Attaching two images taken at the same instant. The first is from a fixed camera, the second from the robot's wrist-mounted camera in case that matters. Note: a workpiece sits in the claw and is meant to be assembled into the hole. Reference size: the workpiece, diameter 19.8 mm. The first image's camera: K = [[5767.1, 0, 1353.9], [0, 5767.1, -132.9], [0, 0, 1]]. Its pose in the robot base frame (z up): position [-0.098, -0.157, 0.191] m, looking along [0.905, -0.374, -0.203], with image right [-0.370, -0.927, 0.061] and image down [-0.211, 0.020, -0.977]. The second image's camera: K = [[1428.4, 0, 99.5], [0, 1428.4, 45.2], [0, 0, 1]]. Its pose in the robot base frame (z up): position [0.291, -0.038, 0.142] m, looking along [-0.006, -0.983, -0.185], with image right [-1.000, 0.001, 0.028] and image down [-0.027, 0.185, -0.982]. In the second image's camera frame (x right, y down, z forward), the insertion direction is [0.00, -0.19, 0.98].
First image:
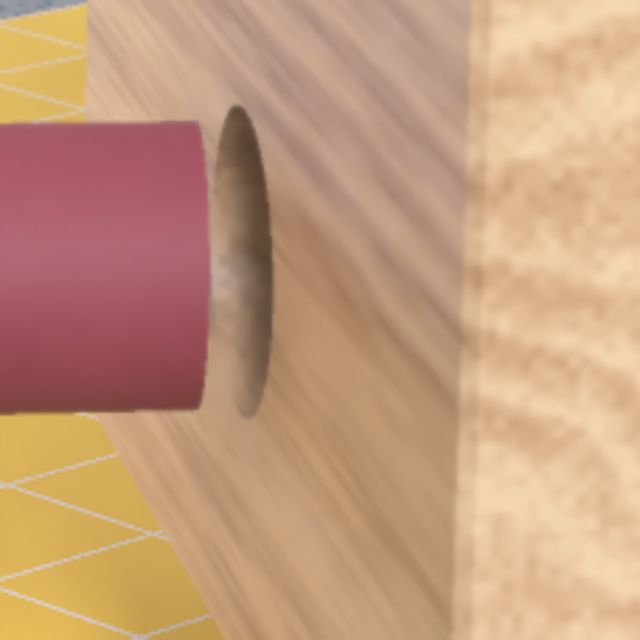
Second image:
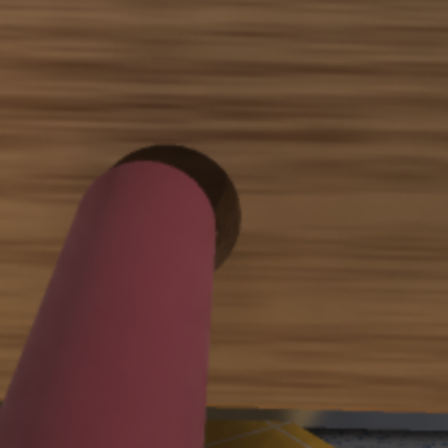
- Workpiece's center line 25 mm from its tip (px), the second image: x=131, y=291

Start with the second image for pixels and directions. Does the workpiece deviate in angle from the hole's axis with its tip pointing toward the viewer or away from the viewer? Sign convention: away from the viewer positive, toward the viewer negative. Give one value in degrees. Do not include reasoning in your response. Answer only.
1

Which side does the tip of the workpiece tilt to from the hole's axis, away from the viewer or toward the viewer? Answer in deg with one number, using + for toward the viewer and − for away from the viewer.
-1

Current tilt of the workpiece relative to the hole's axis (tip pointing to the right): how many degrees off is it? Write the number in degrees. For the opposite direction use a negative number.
6

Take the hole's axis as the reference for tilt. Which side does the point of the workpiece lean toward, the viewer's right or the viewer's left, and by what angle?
The viewer's right, 6°
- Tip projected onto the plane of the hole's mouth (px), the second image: x=144, y=223
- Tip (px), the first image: x=196, y=265
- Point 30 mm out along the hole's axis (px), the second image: x=177, y=292
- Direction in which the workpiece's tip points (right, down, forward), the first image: [0.96, 0.00, 0.28]
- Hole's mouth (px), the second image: x=165, y=217
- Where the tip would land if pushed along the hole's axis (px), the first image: x=233, y=263
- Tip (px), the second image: x=145, y=229
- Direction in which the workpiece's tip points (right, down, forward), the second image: [0.10, -0.18, 0.98]
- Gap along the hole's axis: 3 mm

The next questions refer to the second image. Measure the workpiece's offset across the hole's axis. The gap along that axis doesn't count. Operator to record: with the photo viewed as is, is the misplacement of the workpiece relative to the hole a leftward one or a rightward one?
Leftward

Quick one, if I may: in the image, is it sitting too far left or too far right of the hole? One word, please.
left
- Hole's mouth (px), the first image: x=241, y=261
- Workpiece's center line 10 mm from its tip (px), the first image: x=46, y=267

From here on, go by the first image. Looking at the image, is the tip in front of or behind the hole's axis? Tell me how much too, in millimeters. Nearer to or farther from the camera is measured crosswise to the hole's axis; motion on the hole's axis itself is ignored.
3 mm behind

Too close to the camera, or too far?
Too far.
